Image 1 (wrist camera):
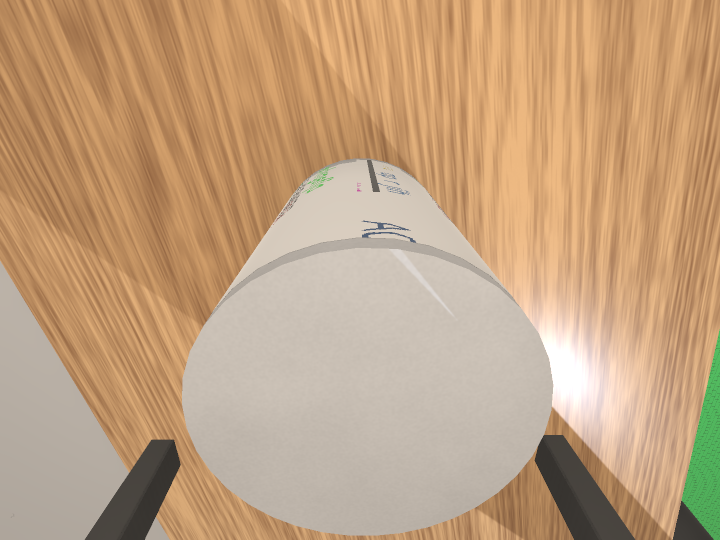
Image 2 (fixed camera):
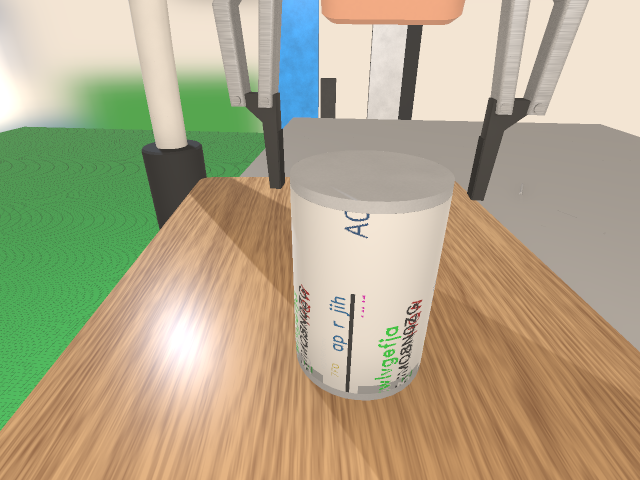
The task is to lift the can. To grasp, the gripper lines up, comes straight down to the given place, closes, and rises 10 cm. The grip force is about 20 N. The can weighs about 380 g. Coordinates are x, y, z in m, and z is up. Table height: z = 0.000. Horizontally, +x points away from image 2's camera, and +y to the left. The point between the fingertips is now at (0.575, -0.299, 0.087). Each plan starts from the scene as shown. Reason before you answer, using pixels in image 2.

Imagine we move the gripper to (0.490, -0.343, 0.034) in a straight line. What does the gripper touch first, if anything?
Path of the gripper's tip: (372, 191) to (490, 377)
Height above the table: 0.087 m to 0.034 m
After 0.030 m, a finger hits the can at (298, 172).
Answer: The can

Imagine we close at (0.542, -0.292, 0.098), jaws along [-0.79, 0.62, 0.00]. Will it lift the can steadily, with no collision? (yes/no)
Open fingertips: (297, 234) and (417, 168)
Their height above the table: 0.098 m
Way in: clear.
The fingers overlap it by 0.012 m from their tips.
Width at the pads: 0.073 m
Once gripped, the pads press on it head-on.
Weight: about 380 g
Center of mass: (363, 271), 0.001 m horizontally from the middle of where it's gripped
The pads can hold that.
Answer: yes
